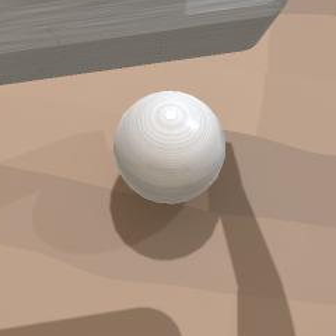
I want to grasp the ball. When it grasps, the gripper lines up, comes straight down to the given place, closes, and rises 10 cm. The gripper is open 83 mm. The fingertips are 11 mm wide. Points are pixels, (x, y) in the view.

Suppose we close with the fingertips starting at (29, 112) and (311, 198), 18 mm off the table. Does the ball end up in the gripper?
Yes.
